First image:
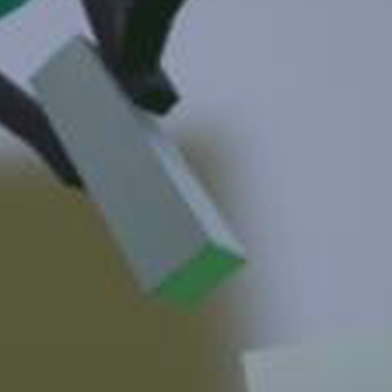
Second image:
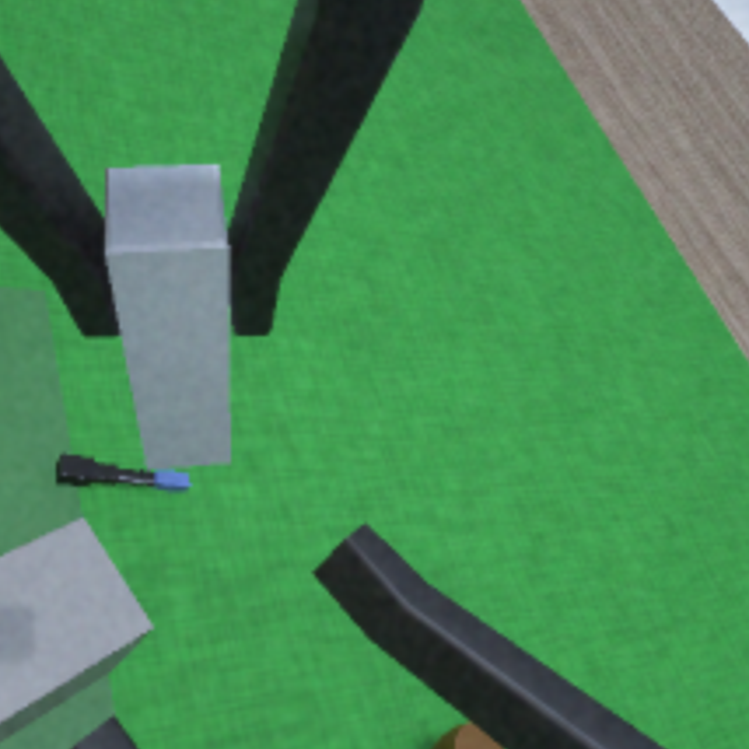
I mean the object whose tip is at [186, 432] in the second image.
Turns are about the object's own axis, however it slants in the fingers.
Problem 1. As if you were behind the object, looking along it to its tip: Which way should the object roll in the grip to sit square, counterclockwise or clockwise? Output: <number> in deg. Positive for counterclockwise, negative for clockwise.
-6

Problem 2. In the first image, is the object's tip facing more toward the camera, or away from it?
Toward
